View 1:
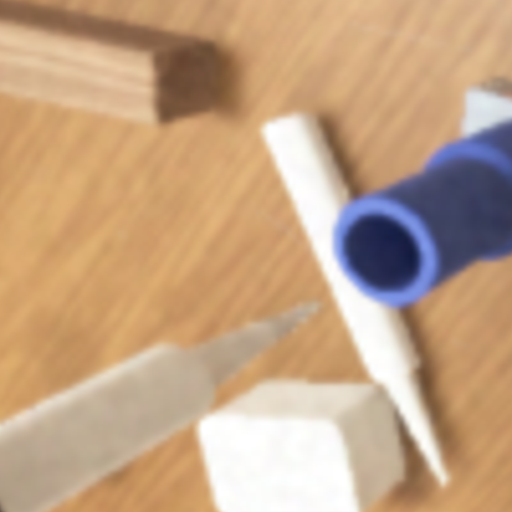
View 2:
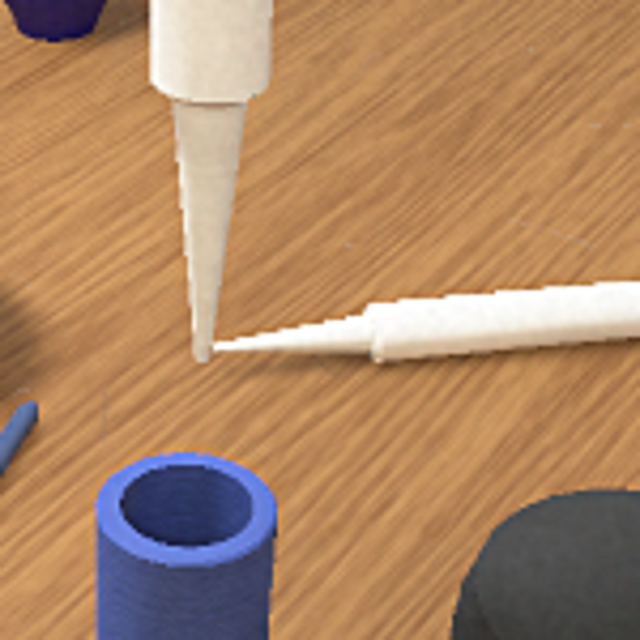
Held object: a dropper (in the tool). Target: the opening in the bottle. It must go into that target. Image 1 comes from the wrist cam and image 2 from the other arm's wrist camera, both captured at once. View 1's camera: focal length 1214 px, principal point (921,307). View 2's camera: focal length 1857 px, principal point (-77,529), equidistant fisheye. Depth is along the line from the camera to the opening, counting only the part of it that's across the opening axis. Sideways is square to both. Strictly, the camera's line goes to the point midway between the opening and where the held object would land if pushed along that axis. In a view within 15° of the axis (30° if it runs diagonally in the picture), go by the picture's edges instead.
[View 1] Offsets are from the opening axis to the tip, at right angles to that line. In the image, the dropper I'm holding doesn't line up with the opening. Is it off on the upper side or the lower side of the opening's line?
lower
